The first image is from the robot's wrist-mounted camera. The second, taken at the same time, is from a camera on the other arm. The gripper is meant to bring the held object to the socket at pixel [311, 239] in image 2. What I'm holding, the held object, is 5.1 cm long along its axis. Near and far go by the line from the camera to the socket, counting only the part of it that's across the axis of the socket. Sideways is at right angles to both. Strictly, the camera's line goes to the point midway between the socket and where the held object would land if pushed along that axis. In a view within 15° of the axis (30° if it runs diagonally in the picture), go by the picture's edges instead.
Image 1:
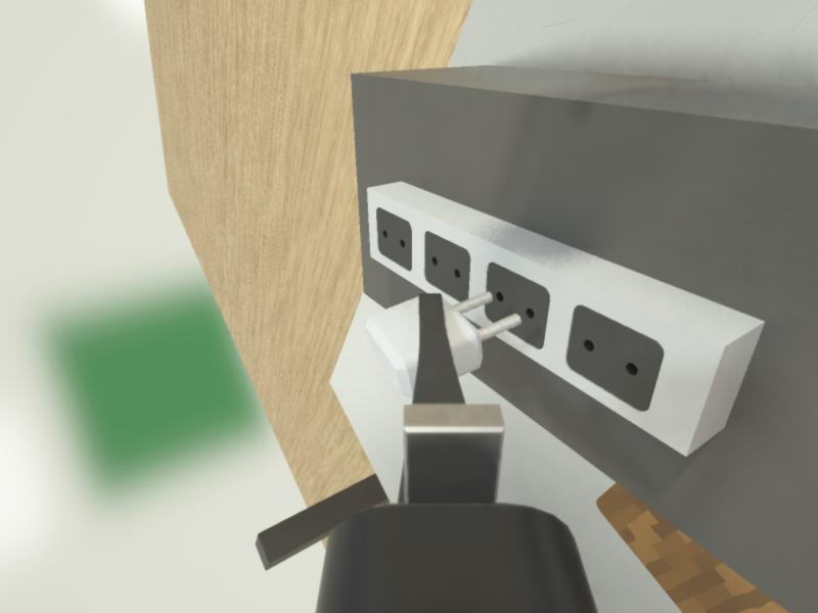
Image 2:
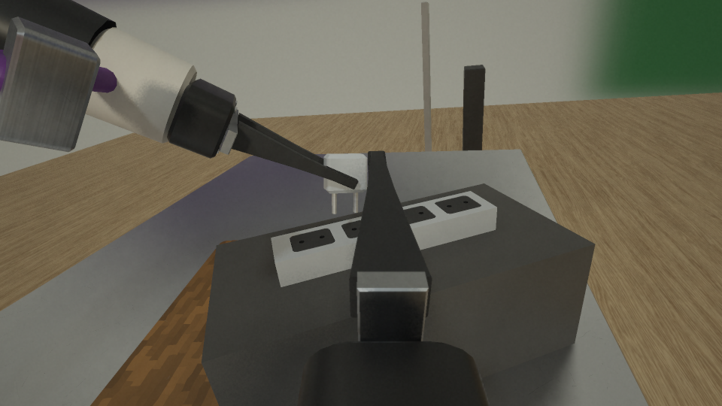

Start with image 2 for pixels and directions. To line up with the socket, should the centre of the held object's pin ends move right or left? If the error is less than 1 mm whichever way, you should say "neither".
left
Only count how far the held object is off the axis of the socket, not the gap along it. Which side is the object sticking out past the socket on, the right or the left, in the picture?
right
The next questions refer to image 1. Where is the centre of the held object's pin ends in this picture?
[504, 306]
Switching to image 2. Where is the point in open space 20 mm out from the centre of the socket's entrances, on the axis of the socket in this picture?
[308, 220]
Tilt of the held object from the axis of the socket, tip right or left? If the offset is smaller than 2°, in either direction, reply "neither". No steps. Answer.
left
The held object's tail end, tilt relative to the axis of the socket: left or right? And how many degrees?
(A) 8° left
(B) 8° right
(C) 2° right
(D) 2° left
B
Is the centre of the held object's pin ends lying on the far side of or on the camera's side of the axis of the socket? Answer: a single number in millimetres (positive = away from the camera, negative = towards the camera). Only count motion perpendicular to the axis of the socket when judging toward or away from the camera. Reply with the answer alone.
-12
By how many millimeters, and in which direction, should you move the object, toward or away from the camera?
12 mm away from the camera
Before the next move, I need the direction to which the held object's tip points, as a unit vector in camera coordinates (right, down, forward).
[-0.01, 0.98, 0.21]
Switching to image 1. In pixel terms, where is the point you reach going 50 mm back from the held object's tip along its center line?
[384, 357]
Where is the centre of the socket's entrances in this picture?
[609, 356]
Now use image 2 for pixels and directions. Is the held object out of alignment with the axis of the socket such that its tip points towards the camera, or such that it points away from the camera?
towards
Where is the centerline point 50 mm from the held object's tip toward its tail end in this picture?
[345, 155]
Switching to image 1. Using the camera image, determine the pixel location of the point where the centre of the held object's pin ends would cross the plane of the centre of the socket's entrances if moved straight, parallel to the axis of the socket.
[552, 288]
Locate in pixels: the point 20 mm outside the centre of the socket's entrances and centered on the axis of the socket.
[574, 375]
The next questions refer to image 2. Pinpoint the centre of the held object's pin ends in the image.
[345, 213]
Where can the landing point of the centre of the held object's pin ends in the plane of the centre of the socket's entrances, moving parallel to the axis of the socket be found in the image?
[348, 239]
